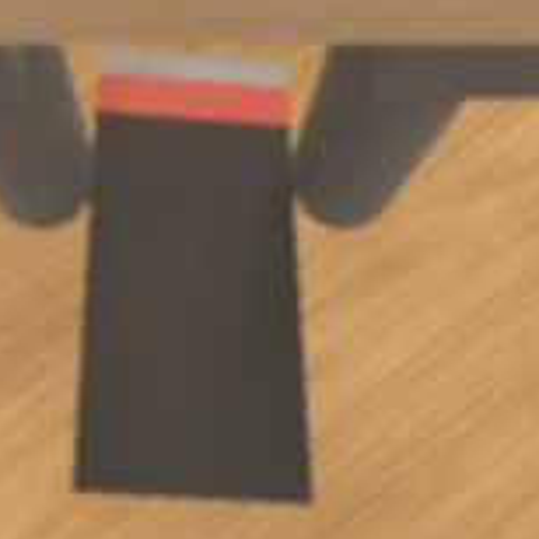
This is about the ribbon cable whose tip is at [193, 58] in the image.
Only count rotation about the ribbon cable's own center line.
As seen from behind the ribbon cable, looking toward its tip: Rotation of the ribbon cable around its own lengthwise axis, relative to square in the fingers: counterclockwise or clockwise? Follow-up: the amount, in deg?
clockwise, 7°
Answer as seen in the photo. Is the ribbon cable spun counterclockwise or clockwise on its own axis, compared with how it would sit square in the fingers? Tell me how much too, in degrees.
clockwise, 7°
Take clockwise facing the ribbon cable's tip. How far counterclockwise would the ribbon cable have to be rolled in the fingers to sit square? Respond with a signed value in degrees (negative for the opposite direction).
-7
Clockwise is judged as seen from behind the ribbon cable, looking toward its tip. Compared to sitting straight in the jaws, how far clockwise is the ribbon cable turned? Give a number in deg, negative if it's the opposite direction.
7
